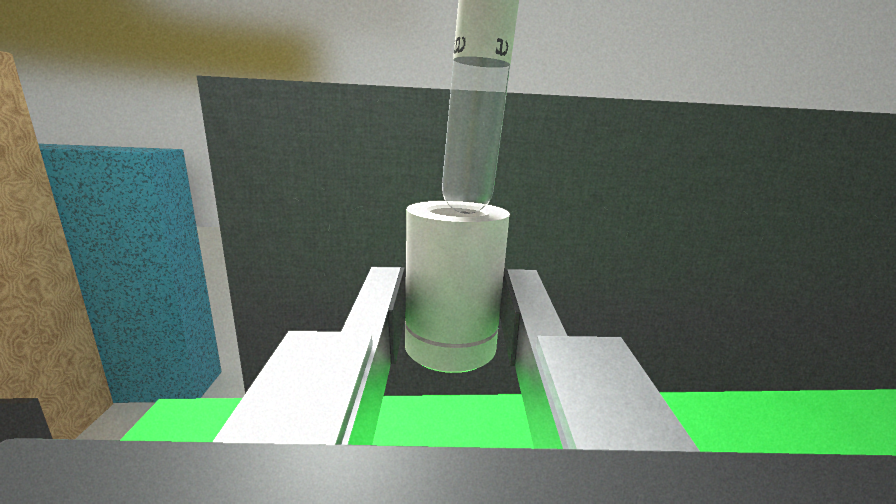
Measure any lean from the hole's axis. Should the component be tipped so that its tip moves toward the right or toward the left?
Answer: Its tip should move toward the right.

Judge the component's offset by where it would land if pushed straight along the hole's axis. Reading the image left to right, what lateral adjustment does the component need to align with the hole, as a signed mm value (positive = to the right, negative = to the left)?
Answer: -2 mm

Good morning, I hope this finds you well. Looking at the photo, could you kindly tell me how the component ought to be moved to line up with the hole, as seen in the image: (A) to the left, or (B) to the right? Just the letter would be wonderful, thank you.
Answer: A

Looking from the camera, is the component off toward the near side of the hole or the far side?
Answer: Near side

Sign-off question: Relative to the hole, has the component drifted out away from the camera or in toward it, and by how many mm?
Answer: In toward the camera, 5 mm

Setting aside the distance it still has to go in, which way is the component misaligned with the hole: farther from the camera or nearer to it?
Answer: Nearer
